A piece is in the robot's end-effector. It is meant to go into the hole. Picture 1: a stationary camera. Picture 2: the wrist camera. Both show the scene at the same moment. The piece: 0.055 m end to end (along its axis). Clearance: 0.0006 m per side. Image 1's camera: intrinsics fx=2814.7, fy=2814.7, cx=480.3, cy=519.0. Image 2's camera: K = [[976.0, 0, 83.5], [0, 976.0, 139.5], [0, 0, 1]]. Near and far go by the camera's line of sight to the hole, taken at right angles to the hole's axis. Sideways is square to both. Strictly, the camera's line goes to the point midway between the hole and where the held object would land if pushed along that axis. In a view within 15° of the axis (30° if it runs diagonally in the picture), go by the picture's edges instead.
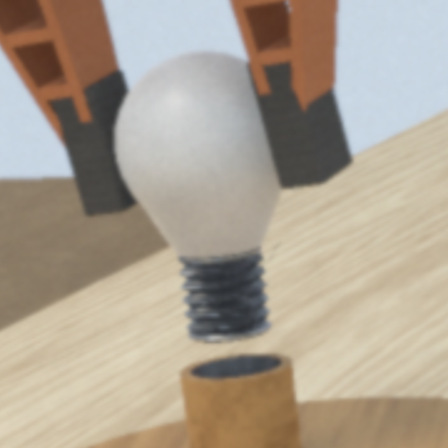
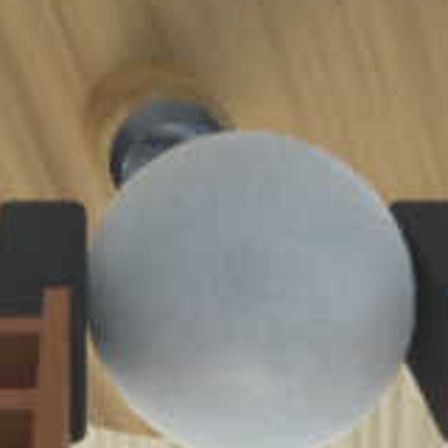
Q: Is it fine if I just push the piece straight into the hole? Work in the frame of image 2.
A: Yes. It's lined up and straight, so guide it straight in.
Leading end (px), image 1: (230, 333)
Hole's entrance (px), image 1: (236, 367)
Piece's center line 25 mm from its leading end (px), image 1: (214, 207)
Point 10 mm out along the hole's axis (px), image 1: (230, 317)
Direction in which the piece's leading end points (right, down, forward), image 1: [0.10, 0.95, 0.29]
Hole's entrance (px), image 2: (168, 158)
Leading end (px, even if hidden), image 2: (176, 175)
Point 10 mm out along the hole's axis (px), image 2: (182, 181)
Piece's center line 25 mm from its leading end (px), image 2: (217, 245)
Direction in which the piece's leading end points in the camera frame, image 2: [-0.11, -0.30, 0.95]
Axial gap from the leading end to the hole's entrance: 6.8 mm
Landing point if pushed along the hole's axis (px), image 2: (167, 160)
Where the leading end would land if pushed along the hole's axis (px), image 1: (234, 367)
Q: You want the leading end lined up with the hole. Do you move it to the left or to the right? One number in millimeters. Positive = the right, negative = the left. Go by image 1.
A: +0.4
